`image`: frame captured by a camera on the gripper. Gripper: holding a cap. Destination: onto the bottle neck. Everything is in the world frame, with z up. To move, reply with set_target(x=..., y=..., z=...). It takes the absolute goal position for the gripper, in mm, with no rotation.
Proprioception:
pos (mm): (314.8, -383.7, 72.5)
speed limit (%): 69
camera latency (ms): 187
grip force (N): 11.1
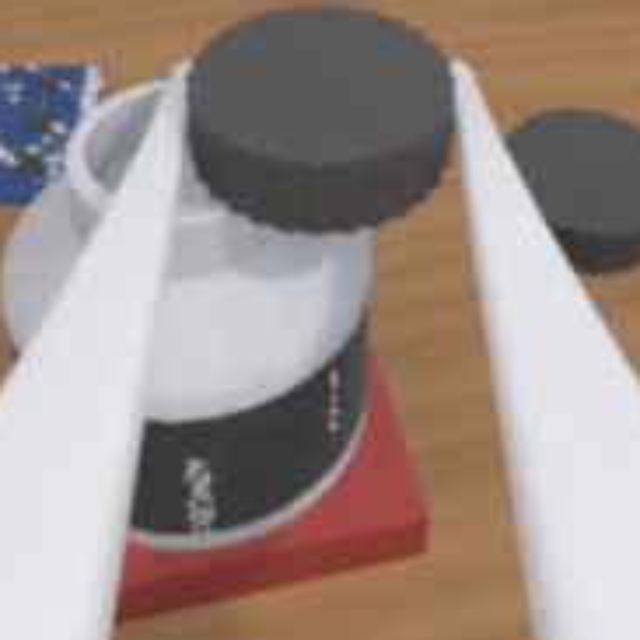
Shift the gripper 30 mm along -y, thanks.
set_target(x=314.8, y=-413.7, z=72.5)
